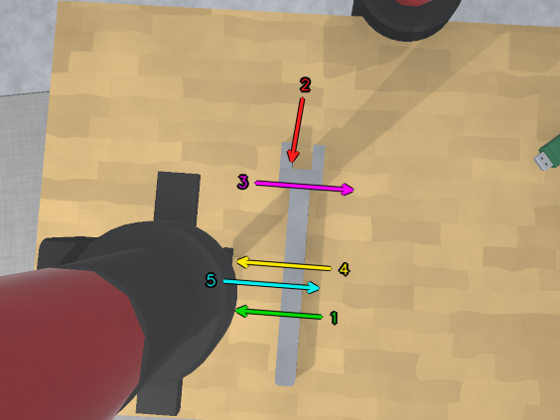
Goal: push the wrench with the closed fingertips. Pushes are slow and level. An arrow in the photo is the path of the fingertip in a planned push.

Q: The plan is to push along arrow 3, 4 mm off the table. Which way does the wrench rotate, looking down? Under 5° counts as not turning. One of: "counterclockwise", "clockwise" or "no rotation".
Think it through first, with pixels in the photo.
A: The push goes from (256, 182) to (351, 190).
In the photo, it goes mostly right.
The center of mass is at (295, 250).
The push's line passes above the center of mass.
Pushing right, above the center of mass, turns it clockwise.
Answer: clockwise
